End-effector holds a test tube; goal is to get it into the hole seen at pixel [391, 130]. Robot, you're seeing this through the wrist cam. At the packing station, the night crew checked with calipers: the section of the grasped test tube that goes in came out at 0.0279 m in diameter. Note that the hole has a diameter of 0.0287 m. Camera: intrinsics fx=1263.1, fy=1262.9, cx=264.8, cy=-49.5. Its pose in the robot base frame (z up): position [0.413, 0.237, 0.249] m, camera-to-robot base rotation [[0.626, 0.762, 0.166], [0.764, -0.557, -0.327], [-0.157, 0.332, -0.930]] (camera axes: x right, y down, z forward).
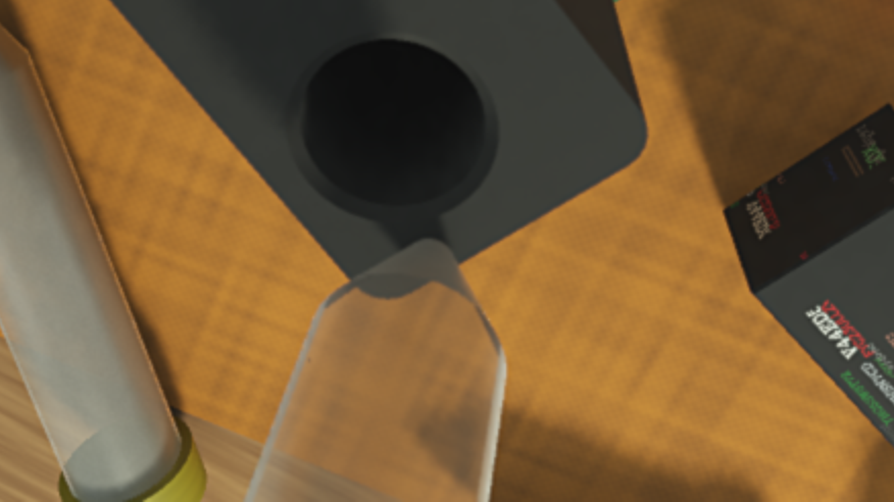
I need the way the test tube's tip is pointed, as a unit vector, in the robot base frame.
[0.05, 0.10, -0.99]
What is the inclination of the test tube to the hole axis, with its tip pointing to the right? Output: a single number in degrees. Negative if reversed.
6
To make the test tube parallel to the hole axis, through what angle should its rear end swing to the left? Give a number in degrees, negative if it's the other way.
-6
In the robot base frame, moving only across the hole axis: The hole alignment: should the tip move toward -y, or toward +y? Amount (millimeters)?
+y, 8 mm
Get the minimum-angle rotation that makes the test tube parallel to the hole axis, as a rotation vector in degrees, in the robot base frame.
[-6, 3, 0]
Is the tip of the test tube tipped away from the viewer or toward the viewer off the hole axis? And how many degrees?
toward, 1°
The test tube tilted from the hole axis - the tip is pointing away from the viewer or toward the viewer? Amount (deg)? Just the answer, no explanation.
toward, 1°
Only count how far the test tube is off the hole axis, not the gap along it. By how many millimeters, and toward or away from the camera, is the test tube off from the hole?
21 mm away from the camera.
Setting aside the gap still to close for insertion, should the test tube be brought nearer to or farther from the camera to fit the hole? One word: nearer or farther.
nearer
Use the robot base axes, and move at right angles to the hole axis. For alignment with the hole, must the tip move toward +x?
no
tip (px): [431, 257]
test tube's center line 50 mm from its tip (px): [371, 488]
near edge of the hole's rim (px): [398, 44]
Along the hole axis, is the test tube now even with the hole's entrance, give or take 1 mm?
yes
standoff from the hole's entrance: 1 mm
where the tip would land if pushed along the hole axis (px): [431, 256]
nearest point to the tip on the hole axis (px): [390, 131]
